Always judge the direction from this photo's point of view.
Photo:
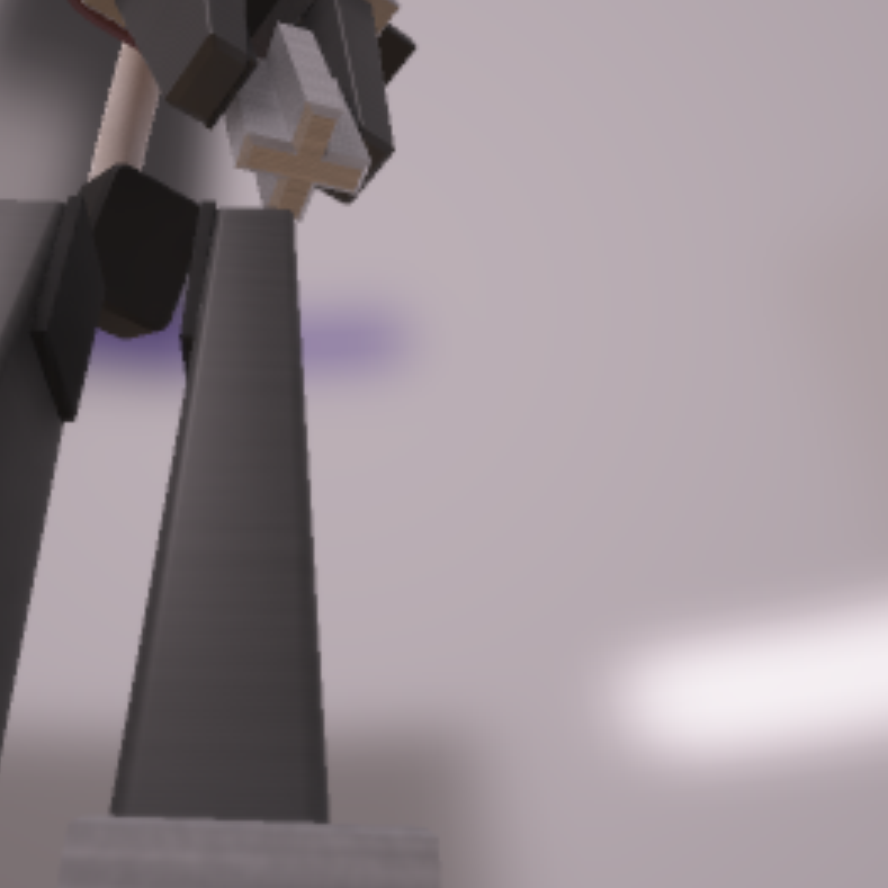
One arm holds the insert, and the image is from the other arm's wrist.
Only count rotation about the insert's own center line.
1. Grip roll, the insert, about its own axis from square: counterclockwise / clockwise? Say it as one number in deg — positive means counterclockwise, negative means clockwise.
17.6
